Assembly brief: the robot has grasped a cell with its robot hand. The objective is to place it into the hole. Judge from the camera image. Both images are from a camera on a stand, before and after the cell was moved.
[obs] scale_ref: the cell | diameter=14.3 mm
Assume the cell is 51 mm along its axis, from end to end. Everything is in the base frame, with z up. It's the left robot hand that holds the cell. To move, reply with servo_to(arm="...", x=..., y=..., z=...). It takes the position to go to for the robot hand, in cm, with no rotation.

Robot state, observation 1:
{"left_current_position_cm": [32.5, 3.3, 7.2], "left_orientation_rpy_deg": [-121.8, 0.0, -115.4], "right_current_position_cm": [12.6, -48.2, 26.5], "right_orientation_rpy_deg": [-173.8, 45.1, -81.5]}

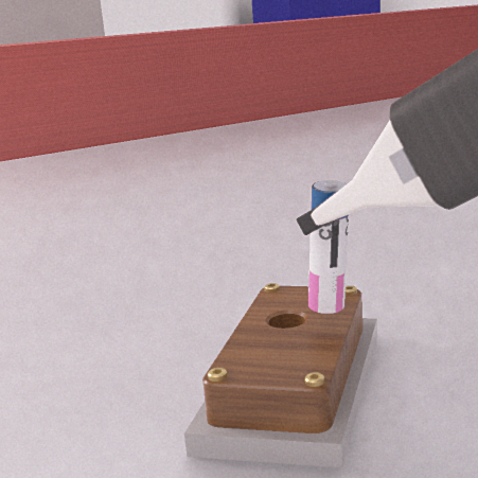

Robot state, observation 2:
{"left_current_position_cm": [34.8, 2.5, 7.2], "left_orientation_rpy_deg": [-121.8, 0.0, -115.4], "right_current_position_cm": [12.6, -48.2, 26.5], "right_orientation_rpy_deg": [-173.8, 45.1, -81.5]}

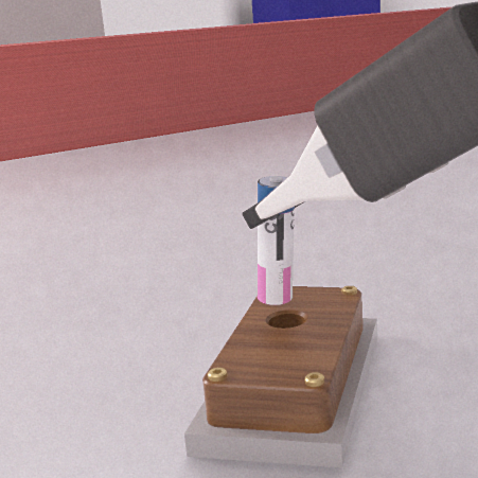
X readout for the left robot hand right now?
34.8
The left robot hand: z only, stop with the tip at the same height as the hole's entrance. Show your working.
Now at [34.8, 2.5, 7.2]
Move by [0.0, 0.0, -0.8]
x: 34.8 + 0.0 = 34.8
y: 2.5 + 0.0 = 2.5
z: 7.2 - 0.8 = 6.4
=> servo_to(arm="left", x=34.8, y=2.5, z=6.4)
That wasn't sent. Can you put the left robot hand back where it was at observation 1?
servo_to(arm="left", x=32.5, y=3.3, z=7.2)
